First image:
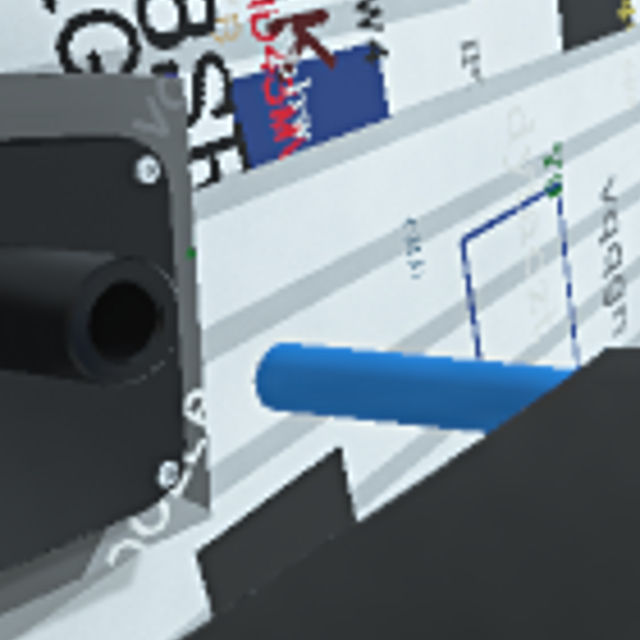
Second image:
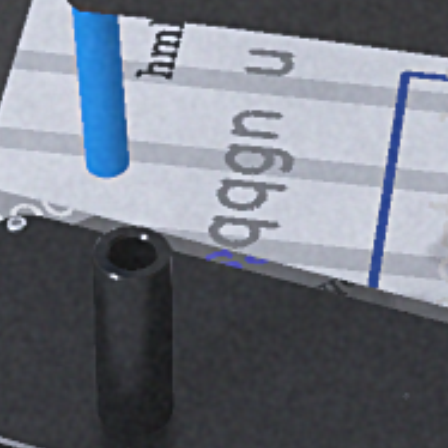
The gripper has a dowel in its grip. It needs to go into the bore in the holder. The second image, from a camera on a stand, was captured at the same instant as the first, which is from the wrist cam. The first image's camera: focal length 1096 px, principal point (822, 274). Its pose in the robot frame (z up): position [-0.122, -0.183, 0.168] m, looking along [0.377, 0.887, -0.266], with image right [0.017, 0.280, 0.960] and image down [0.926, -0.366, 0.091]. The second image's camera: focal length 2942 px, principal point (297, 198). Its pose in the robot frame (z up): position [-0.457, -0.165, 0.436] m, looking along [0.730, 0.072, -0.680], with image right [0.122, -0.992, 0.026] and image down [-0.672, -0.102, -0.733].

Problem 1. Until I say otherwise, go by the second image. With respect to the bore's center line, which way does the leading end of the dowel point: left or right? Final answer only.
right
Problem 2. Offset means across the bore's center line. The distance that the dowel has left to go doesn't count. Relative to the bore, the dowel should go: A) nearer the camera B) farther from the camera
A
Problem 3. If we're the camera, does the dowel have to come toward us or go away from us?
toward us
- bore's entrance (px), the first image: (127, 321)
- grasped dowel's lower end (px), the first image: (276, 376)
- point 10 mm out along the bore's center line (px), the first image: (198, 331)
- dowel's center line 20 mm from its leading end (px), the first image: (427, 391)
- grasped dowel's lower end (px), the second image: (107, 165)
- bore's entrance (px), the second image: (132, 251)
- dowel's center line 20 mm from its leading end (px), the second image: (101, 82)
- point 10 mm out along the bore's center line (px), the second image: (131, 211)
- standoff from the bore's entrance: 14 mm
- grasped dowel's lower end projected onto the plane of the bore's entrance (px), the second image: (109, 218)
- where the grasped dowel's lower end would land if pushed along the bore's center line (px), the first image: (184, 363)
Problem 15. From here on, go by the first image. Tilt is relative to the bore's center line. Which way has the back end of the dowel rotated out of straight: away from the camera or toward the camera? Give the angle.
Away from the camera, 2°
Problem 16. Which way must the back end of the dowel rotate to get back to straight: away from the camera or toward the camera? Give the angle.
Toward the camera, 2°
